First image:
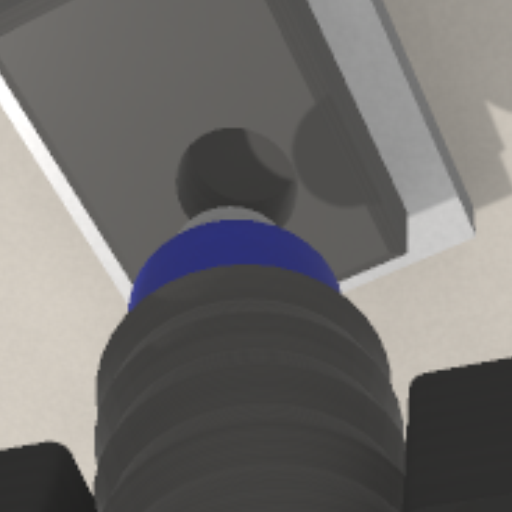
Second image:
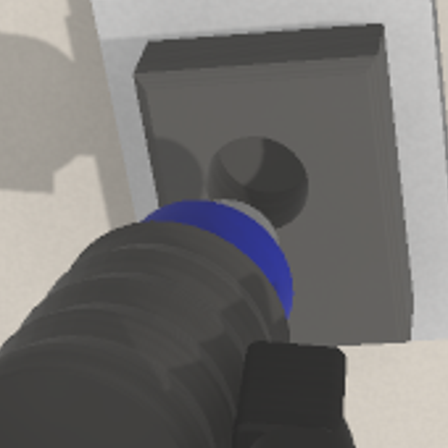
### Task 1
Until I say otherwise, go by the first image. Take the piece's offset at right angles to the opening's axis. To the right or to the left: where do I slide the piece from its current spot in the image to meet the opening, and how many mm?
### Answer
To the left, 1 mm
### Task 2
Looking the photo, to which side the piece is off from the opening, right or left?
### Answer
Right
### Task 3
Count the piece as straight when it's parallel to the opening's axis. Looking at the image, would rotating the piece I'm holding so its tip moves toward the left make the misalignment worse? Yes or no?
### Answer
Yes
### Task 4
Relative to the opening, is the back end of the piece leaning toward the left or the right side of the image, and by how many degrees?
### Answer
Toward the right side, 8 degrees
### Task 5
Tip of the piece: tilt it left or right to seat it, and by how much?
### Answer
Right by 8°
